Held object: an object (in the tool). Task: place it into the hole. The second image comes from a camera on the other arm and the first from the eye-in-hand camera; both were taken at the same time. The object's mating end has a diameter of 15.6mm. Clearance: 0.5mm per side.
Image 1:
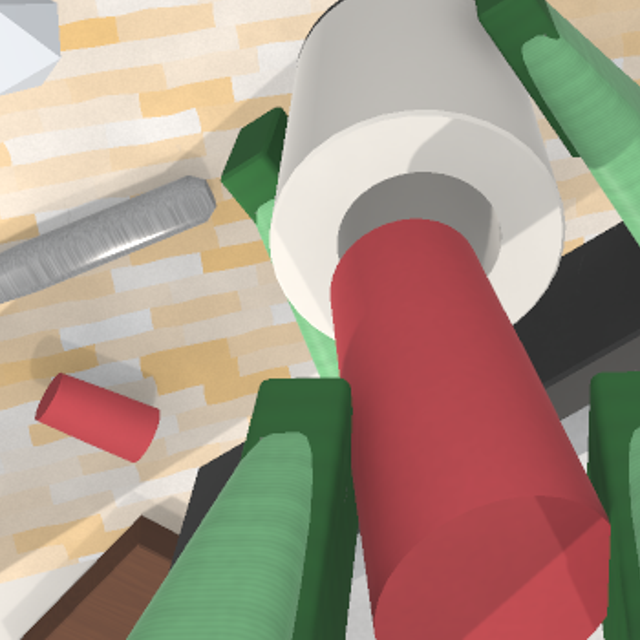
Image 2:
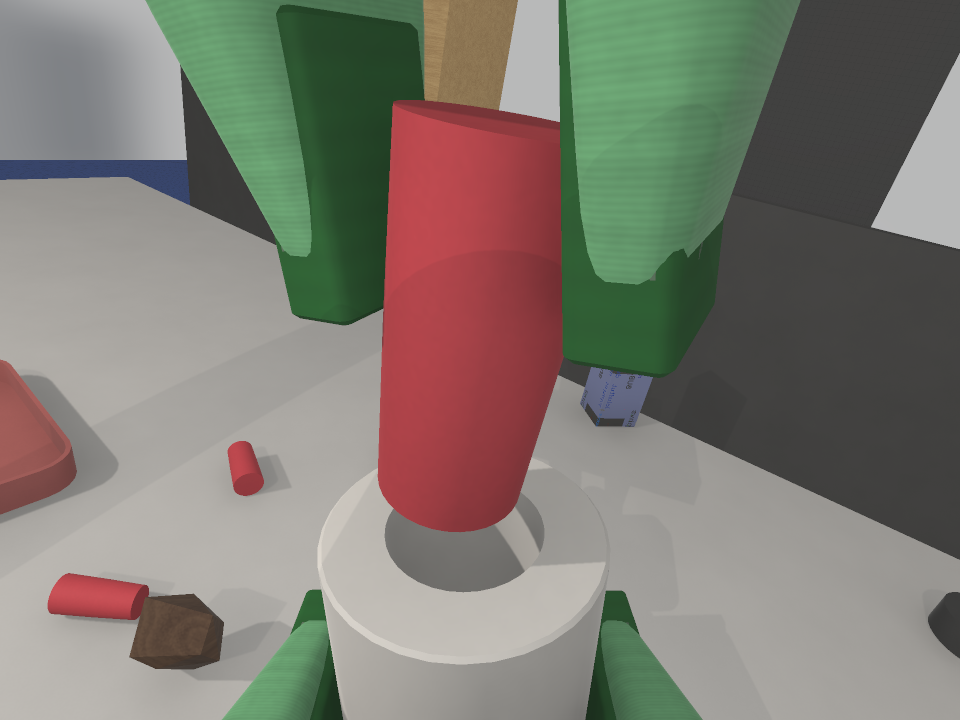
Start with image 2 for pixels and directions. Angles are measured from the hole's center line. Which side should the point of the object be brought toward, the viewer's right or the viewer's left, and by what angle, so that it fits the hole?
The viewer's right, 8.3°
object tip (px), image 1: (405, 284)
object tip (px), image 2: (450, 476)
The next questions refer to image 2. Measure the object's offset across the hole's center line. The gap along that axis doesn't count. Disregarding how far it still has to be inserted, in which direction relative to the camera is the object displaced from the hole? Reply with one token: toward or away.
away
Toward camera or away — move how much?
1 mm toward the camera.
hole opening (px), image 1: (419, 242)
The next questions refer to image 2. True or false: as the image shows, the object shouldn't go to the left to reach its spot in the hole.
True
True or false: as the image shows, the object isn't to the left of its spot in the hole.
False
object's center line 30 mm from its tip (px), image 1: (490, 557)
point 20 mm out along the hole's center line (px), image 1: (430, 393)
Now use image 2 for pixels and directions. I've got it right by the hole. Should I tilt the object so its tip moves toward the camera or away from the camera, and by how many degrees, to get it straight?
Tip toward the camera, 3.8°
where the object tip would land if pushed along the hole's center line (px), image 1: (403, 246)
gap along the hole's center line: 6 mm
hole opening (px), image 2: (464, 526)
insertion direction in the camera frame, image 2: [-0.01, 0.90, 0.44]
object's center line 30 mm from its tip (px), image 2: (503, 166)
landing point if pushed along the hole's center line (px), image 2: (450, 522)
